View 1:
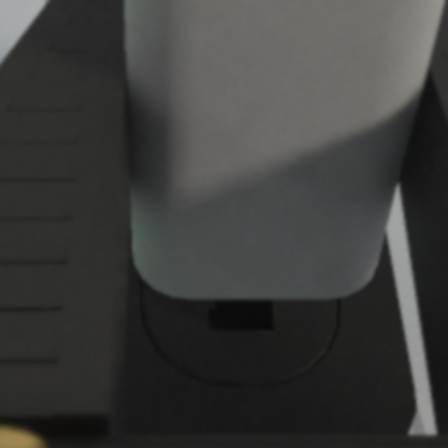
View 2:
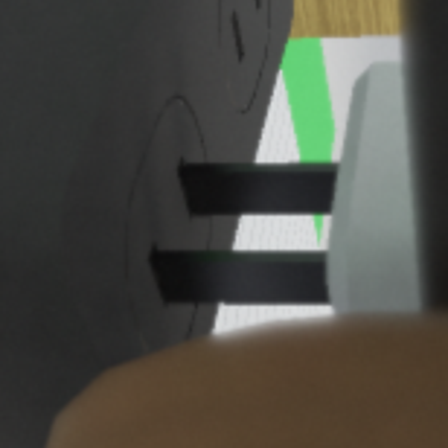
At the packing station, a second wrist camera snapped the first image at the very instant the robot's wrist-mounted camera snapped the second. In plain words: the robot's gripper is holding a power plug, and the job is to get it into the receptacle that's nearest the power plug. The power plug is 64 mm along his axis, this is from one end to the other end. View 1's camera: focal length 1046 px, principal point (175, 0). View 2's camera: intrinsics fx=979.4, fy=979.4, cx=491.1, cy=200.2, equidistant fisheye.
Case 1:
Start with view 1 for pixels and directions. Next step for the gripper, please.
It's lined up and straight, so guide it straight in.

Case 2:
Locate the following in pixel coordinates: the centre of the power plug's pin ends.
(239, 271)

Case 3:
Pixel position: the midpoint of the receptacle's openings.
(238, 271)

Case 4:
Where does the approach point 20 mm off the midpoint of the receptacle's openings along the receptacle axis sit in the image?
(247, 168)

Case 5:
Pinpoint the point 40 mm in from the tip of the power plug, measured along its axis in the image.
(260, 37)

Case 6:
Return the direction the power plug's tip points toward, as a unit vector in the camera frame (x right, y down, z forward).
[-0.01, 0.73, 0.68]

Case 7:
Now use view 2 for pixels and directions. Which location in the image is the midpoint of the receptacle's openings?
(173, 230)

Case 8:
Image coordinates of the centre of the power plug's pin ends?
(174, 231)

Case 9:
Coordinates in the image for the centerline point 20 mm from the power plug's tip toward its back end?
(364, 231)

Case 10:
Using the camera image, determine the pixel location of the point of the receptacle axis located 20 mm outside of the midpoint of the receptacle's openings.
(363, 229)

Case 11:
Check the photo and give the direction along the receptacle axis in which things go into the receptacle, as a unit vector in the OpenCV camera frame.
[-1.00, 0.01, 0.00]

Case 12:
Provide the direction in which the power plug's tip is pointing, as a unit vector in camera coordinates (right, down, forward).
[-1.00, 0.01, 0.00]

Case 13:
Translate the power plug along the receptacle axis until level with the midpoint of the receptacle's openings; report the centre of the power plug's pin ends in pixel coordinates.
(173, 231)

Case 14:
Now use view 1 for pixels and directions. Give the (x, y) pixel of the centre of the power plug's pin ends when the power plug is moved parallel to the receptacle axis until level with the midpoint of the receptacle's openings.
(239, 272)
